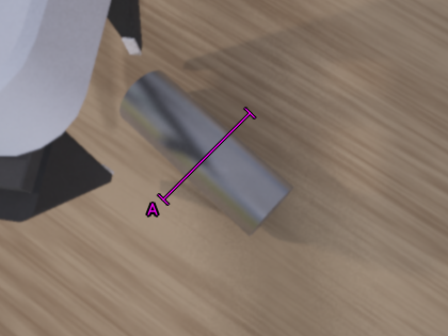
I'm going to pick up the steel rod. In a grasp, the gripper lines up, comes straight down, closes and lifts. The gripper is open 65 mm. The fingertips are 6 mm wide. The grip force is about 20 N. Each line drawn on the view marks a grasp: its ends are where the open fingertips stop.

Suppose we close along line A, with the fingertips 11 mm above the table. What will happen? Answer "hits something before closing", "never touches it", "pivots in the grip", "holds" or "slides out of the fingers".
holds
